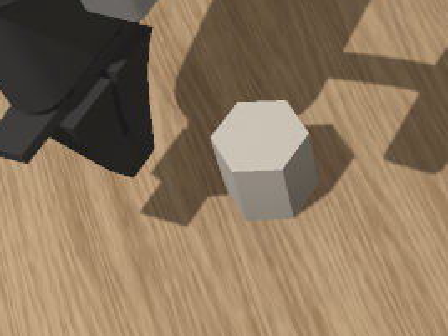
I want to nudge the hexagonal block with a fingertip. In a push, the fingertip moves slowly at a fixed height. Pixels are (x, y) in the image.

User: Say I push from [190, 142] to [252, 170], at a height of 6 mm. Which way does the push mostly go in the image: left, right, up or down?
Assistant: right

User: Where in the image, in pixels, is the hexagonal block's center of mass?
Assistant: [265, 160]

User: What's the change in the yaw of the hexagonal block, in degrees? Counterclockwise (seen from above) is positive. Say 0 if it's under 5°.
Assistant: 0
